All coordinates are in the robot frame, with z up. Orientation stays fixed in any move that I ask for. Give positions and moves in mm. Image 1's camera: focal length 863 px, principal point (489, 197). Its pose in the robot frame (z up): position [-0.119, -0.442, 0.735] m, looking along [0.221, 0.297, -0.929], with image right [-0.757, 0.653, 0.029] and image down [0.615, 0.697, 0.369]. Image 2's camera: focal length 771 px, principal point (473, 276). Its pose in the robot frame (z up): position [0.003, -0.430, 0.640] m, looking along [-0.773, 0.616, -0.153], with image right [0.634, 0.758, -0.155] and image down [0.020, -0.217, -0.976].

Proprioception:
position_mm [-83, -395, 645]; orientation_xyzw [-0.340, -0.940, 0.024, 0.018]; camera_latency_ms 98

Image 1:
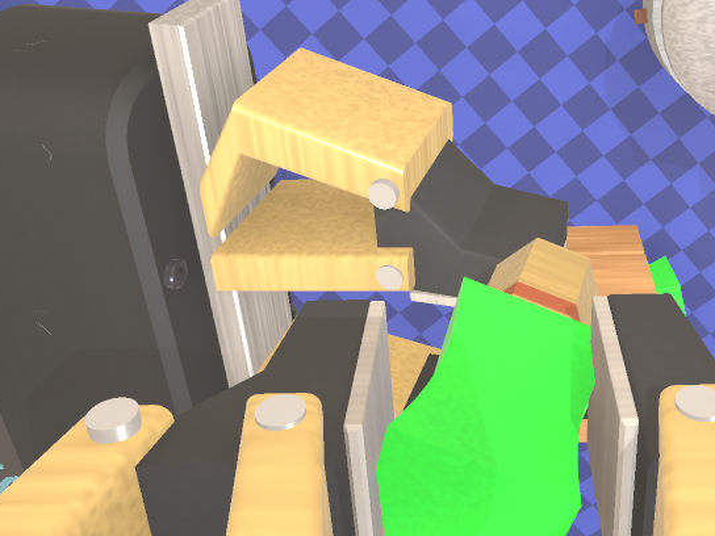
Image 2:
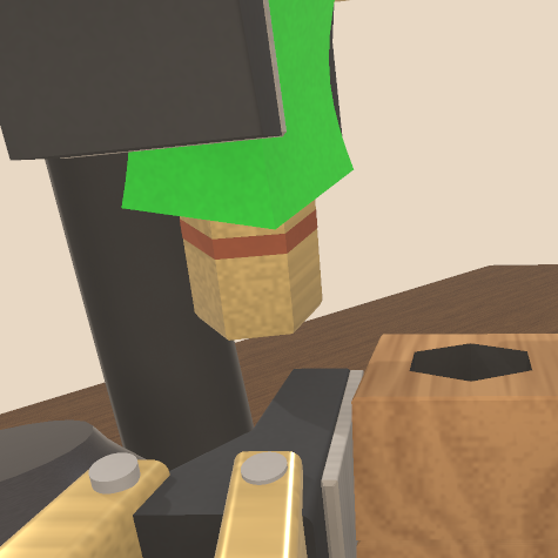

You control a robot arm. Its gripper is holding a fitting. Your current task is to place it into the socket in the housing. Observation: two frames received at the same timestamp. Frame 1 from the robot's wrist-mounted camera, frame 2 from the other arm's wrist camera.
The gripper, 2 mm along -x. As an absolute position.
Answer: [-85, -395, 645]

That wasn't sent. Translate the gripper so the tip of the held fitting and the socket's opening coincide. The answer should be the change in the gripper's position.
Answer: [13, 22, -12]
